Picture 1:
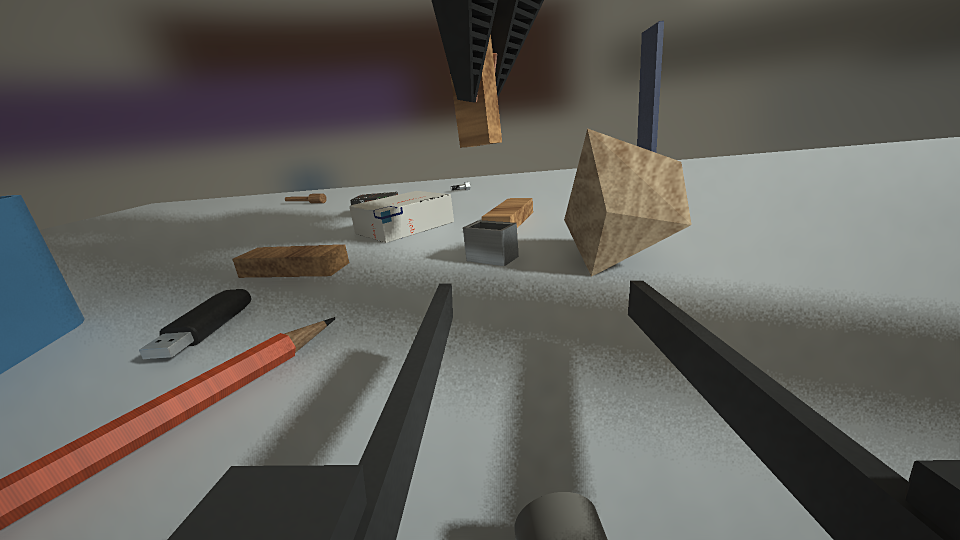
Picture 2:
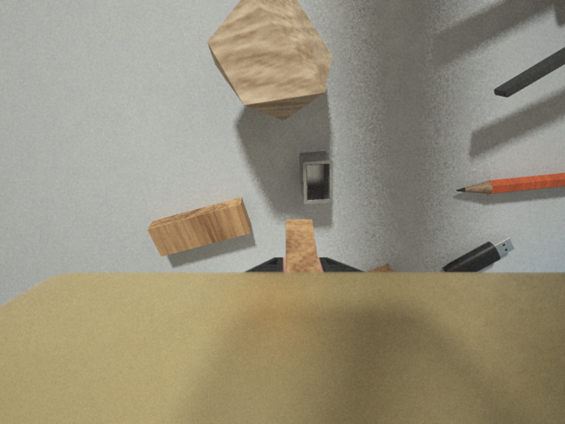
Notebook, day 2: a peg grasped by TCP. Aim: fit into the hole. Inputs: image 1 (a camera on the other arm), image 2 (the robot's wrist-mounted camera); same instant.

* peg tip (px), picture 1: [481, 145]
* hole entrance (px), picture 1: [489, 225]
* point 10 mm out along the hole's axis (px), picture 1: [487, 208]
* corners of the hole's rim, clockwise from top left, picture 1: [467, 227], [479, 221], [511, 223], [500, 229]
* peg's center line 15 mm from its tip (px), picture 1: [477, 118]
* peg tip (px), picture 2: [298, 238]
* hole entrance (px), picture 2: [318, 182]
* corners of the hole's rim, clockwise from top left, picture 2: [307, 165], [329, 164], [328, 199], [307, 200]
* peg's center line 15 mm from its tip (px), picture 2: [299, 256]
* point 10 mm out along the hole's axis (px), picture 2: [321, 188]
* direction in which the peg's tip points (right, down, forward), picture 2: [0.00, -0.50, 0.87]
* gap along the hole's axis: 43.4 mm
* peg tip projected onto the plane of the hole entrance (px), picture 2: [291, 202]
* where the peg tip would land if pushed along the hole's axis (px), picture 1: [487, 217]
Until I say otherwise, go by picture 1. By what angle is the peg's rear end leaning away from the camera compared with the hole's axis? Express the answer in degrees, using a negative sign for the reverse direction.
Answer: 5.3
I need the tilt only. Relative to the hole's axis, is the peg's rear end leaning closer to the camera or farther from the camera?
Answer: farther
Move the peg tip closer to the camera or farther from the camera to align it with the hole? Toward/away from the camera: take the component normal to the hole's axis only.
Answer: closer
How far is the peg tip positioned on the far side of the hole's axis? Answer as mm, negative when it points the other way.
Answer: 20.5
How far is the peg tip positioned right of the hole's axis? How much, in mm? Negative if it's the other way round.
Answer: -0.6
